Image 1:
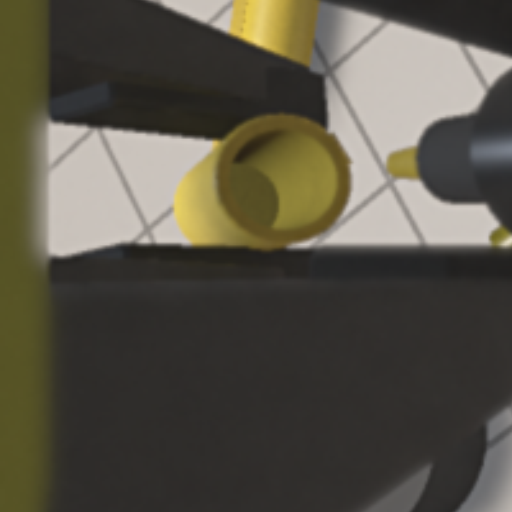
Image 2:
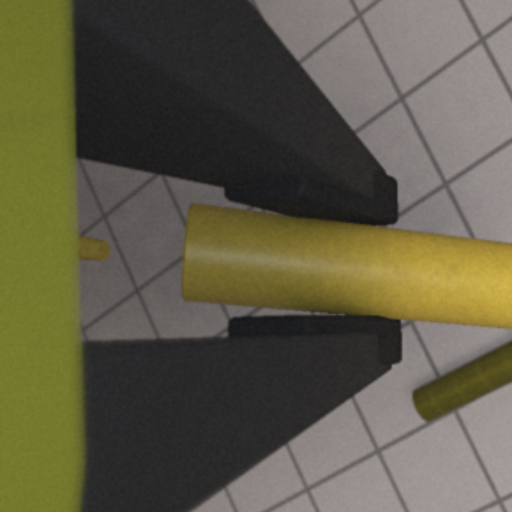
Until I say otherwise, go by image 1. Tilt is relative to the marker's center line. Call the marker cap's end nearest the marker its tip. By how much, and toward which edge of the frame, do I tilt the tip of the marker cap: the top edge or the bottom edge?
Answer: 4° toward the bottom edge
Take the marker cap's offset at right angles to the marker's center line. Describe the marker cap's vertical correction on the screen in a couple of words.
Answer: Move it up
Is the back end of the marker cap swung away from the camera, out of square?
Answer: Yes
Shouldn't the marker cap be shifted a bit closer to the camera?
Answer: No
